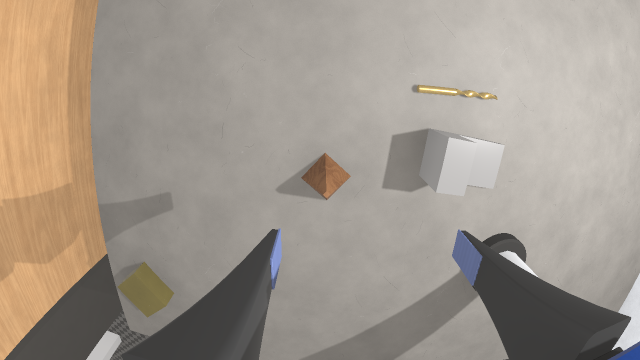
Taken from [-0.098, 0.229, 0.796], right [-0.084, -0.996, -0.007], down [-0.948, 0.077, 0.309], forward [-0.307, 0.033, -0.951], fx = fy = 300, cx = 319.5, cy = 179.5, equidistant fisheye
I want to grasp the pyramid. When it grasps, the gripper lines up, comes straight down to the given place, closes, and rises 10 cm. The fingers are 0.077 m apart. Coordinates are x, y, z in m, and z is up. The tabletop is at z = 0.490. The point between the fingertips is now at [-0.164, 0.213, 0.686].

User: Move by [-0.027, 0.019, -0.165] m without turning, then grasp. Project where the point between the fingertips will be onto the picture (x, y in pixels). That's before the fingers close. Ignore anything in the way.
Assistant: [326, 183]

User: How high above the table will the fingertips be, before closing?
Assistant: 0.031 m

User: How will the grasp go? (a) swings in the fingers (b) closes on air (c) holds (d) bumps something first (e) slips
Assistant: c

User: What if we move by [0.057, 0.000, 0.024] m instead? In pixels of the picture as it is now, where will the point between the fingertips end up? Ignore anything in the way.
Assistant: [380, 112]

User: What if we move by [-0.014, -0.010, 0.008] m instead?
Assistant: [398, 278]

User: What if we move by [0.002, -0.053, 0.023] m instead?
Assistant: [510, 252]

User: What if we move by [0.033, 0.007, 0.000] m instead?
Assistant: [353, 170]

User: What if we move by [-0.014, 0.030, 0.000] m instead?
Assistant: [306, 276]

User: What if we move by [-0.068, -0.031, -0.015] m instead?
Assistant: [419, 322]

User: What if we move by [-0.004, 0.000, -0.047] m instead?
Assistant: [360, 209]

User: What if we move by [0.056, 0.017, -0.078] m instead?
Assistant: [322, 101]
